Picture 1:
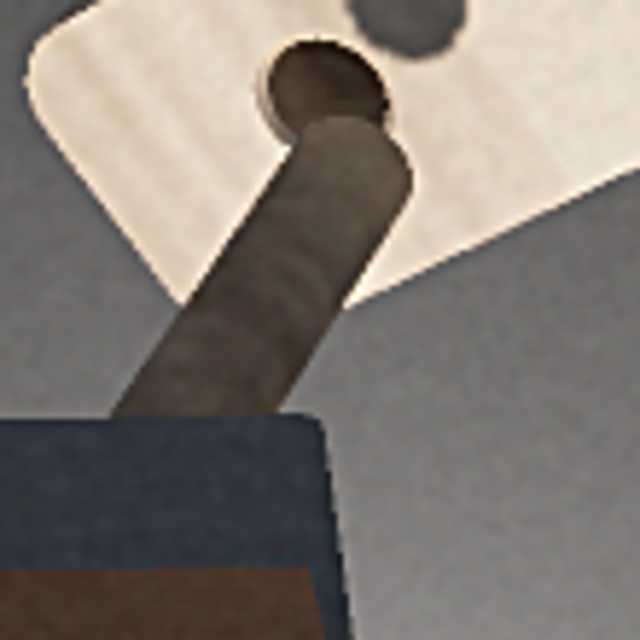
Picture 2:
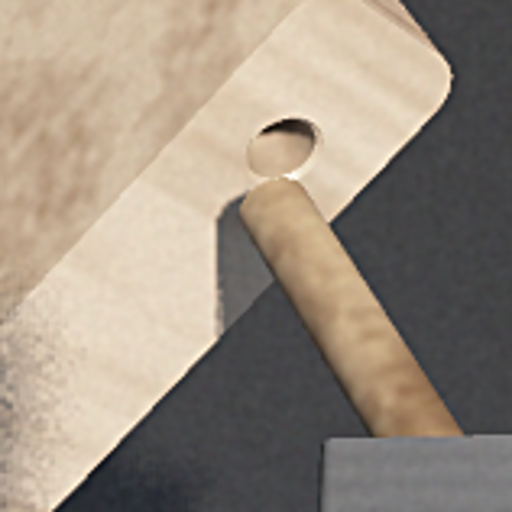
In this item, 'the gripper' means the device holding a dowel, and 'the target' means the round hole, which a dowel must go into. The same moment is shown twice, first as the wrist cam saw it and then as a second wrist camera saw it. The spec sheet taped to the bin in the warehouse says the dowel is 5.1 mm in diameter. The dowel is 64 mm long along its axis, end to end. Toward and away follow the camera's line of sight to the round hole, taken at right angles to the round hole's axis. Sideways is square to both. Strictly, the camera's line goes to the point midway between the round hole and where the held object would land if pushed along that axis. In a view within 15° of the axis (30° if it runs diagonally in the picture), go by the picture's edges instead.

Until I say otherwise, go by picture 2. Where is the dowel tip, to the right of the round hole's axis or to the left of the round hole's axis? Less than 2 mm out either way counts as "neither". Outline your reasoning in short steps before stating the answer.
Tip at [272, 206], round hole at [283, 152]
Gap along the axis ≈ 4.8 mm
Pushed straight in, it lands at [246, 165]
Its miss has a component of 37.9 px to the left
Scale that way ≈ 14.07 px/mm
Offset = 37.9 / 14.07 = 2.7 mm
Answer: Left
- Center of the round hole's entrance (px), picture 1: [324, 100]
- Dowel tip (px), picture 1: [352, 171]
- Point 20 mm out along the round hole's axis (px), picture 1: [147, 359]
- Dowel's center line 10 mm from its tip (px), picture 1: [267, 302]
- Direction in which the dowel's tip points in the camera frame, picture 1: [0.42, -0.46, 0.78]
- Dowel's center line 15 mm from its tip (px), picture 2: [360, 347]
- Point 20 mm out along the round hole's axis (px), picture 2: [401, 334]
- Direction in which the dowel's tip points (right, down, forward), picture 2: [-0.43, -0.61, 0.67]
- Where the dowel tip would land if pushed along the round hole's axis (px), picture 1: [390, 112]
